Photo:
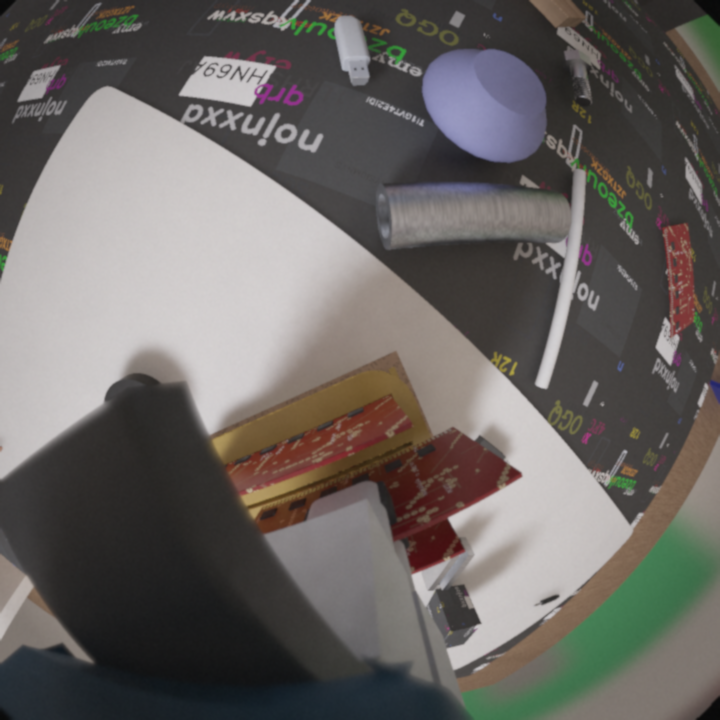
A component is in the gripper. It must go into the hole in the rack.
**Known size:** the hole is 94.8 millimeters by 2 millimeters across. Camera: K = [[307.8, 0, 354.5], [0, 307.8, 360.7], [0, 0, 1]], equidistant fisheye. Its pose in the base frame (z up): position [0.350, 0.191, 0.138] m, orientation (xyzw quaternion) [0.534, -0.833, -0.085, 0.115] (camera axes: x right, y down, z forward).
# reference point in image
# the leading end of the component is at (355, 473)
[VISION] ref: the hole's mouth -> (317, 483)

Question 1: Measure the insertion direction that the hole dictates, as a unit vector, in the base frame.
[-0.27, 0.00, -0.96]
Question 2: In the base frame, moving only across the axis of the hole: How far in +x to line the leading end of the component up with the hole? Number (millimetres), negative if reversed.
0.0
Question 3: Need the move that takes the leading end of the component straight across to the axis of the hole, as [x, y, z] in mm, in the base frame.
[0.0, 19.3, 0.0]
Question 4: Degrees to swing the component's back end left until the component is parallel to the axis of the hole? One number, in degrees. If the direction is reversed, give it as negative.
0
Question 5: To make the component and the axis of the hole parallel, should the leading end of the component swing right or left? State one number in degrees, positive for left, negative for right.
0
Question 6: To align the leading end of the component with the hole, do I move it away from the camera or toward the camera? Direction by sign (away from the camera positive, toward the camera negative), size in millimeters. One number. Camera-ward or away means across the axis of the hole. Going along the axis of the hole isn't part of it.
+11.1
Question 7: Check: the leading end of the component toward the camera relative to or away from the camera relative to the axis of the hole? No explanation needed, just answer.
toward
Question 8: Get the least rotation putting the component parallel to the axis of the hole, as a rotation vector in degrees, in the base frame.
[-1, -1, 0]
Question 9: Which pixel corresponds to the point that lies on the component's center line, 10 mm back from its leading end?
(355, 482)
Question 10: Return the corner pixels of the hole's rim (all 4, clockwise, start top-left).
(238, 508), (407, 443), (408, 446), (240, 511)
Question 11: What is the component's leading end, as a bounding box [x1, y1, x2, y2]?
[266, 428, 449, 508]
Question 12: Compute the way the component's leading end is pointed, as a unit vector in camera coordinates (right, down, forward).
[0.00, 0.00, 1.00]
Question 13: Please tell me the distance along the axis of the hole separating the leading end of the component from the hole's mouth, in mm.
6.8
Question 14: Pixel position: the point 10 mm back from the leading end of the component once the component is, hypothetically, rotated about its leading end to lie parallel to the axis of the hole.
(355, 482)
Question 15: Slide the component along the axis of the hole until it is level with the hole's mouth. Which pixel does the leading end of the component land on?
(355, 467)
